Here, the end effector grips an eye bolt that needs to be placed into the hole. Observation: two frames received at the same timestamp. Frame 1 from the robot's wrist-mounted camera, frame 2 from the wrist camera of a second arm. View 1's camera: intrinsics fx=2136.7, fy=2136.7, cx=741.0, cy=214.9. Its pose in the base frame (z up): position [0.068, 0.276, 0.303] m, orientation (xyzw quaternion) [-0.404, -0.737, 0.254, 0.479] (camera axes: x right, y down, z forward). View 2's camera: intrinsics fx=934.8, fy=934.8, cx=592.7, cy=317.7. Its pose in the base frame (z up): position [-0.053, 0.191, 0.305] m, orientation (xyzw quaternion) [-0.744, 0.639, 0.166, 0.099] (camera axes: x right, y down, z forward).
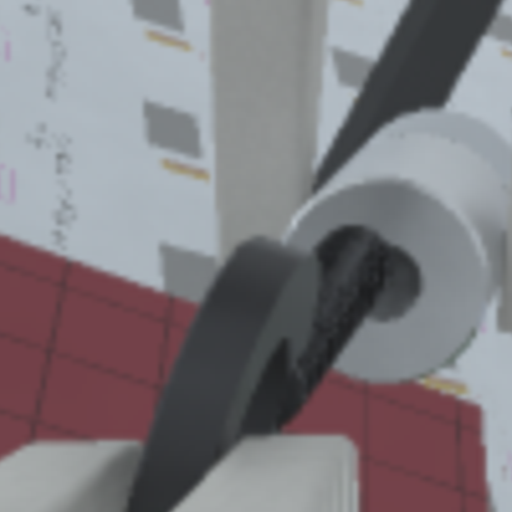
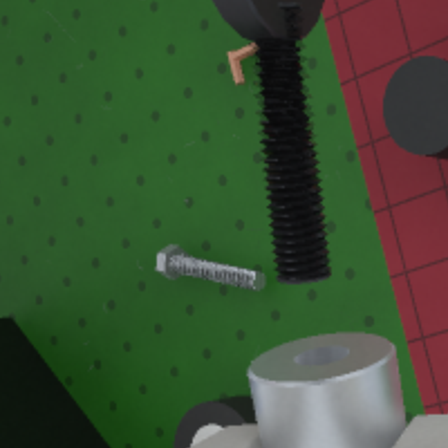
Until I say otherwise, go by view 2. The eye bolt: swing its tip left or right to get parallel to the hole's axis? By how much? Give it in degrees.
3° right
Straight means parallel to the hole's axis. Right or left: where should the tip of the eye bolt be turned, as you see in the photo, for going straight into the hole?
right
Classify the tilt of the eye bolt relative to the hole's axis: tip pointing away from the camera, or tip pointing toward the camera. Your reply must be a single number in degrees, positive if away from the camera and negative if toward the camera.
-2
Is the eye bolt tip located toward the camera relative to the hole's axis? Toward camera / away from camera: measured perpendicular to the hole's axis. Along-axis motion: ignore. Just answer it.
Yes
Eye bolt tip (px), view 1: [355, 262]
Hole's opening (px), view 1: [381, 282]
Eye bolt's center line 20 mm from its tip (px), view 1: [288, 347]
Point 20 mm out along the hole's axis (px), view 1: [335, 349]
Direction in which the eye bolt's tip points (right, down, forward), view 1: [0.04, -0.24, 0.97]
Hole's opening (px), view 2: [322, 355]
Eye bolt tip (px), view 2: [304, 278]
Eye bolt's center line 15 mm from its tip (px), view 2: [288, 137]
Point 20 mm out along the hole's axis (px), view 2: [292, 183]
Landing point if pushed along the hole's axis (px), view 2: [319, 367]
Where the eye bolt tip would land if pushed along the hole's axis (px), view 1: [378, 233]
